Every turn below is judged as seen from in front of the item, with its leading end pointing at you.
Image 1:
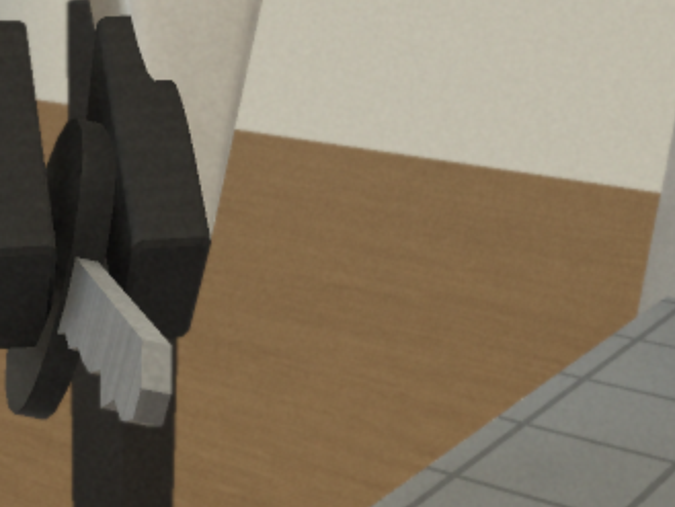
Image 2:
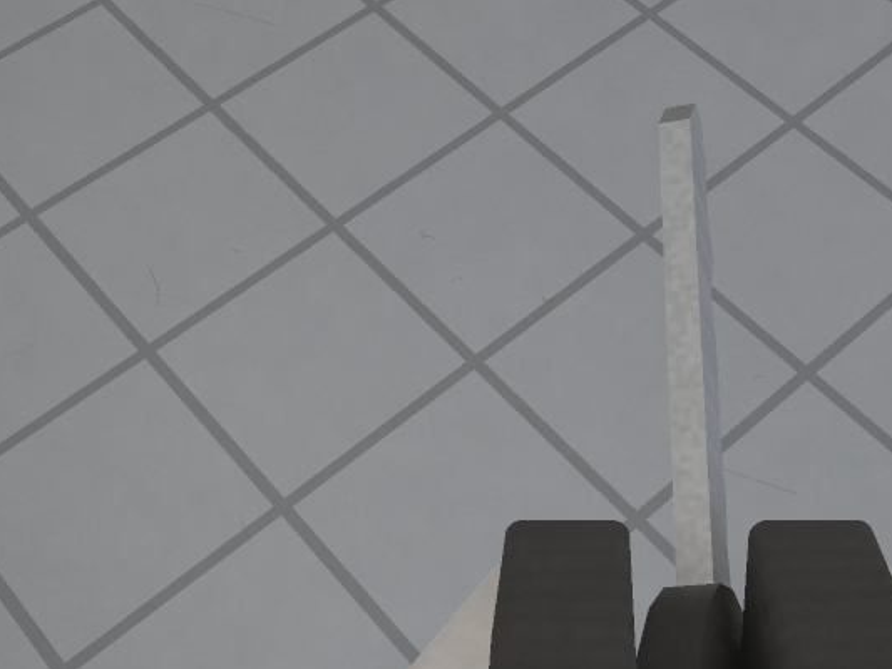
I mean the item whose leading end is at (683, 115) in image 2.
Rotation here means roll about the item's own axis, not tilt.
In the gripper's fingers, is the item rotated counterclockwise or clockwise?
Clockwise
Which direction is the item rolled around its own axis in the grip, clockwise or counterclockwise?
Clockwise
